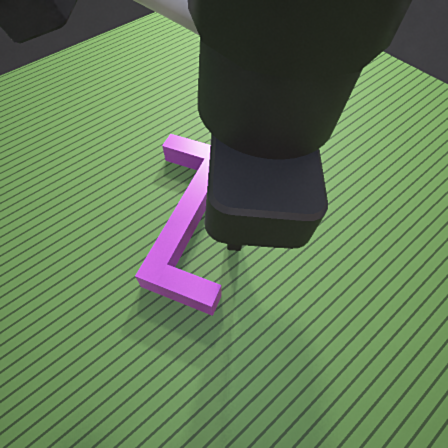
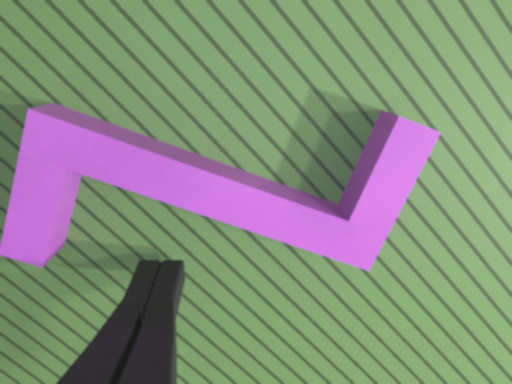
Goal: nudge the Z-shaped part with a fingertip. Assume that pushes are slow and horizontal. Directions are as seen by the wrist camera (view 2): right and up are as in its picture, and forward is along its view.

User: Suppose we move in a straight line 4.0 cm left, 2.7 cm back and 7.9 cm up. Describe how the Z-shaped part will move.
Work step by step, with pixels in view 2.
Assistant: The push goes from (162, 270) to (36, 67).
In view 2, it goes mostly up.
The center of mass is at (213, 188).
The push's line passes left of the center of mass.
Pushing up, left of the center of mass, turns it clockwise.
Answer: It slides, and turns clockwise by about 25° (seen from above).
